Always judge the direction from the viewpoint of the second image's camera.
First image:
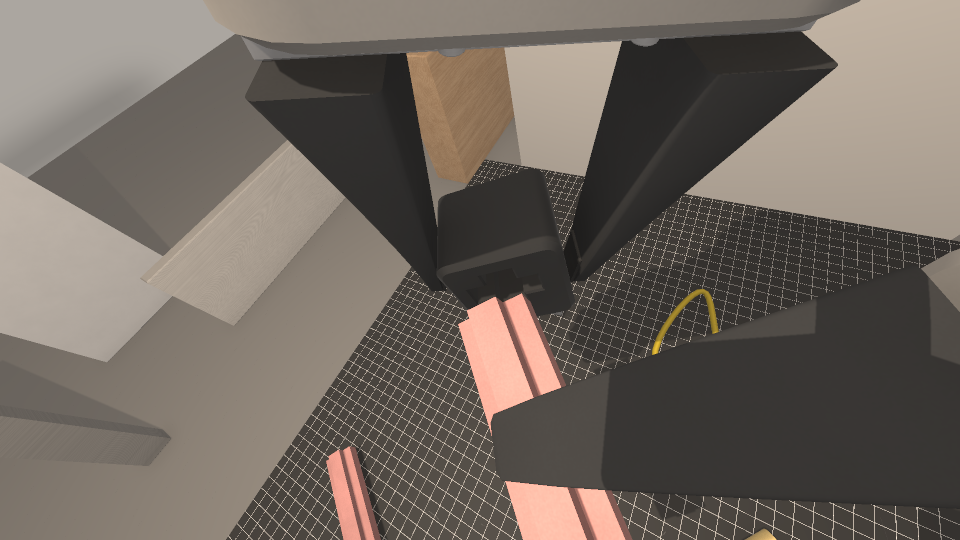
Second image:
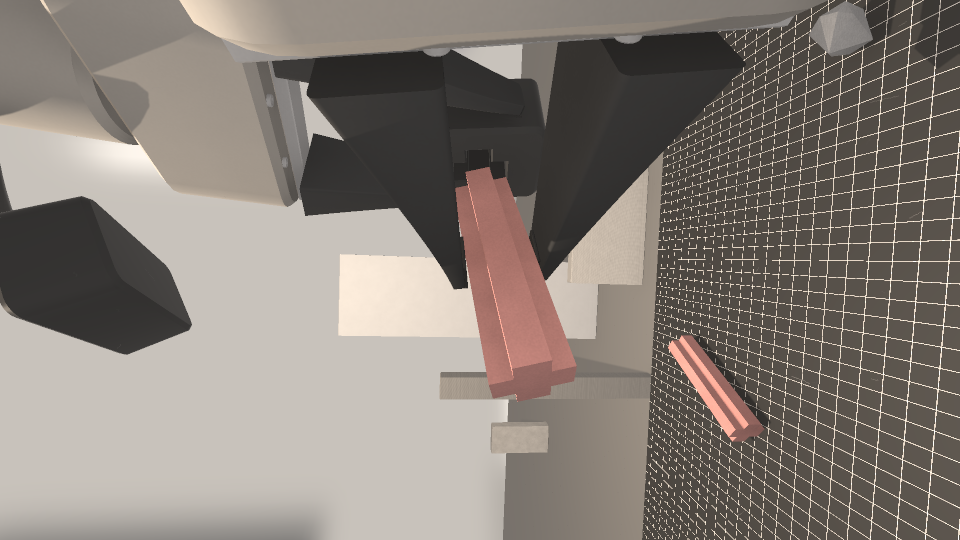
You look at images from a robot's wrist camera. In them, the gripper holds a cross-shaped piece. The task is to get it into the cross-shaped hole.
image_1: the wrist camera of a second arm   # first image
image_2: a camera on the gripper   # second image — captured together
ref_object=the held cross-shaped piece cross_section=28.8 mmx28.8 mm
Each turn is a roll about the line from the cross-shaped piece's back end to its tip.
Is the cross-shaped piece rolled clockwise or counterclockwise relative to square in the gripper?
Counterclockwise
